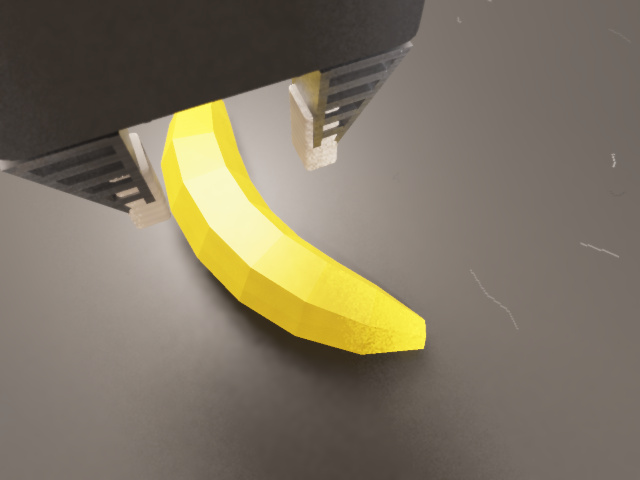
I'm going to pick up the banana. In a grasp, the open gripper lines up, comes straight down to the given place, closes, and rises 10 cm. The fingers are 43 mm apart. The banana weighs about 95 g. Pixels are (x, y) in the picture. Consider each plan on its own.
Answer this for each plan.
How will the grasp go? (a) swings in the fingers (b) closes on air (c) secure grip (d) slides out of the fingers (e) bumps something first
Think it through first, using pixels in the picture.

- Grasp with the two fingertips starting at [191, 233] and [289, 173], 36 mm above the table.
Way in: clear.
Between the pads: nothing. They close 5 mm short of it.
Answer: b

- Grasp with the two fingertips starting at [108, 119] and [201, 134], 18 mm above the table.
Way in: a finger hits the banana at [213, 132].
Answer: e
